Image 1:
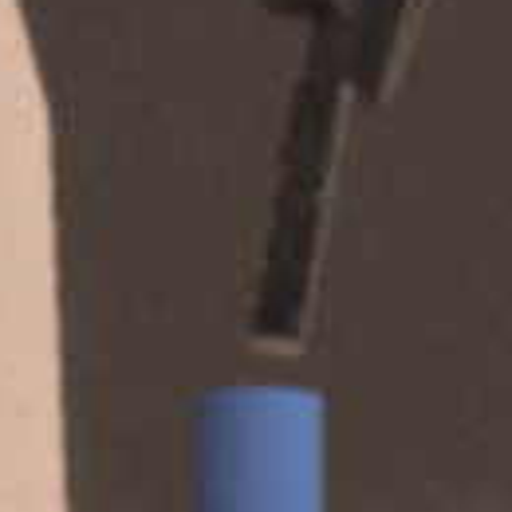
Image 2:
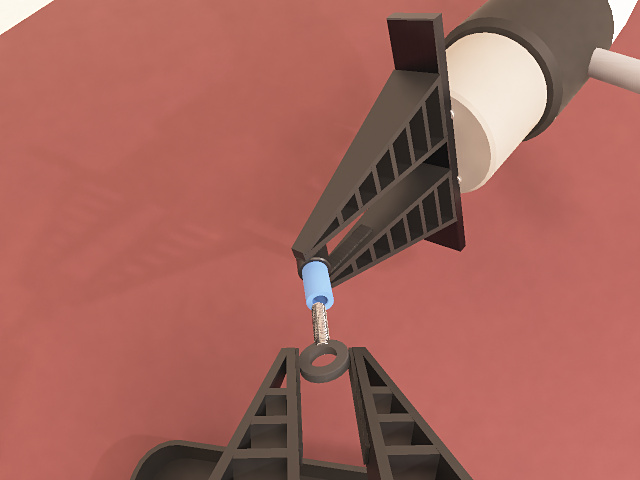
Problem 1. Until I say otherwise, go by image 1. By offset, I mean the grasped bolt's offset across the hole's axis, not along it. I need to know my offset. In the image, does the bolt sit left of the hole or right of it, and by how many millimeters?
Right of it, 1.2 mm
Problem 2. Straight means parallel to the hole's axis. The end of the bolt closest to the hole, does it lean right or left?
It leans left.
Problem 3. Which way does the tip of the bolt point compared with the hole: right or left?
Left
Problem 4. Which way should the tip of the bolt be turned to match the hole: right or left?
Right
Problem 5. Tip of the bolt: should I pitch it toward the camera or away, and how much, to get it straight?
Away, 2°
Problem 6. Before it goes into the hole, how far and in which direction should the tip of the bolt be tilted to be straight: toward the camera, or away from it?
2° away from the camera
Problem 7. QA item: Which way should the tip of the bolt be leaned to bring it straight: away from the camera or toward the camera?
The tip should be leaned 2° away from the camera.
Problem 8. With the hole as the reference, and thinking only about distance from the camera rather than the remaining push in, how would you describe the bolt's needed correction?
Closer to the camera
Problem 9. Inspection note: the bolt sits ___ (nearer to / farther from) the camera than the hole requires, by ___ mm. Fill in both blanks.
Farther from, 0.8 mm
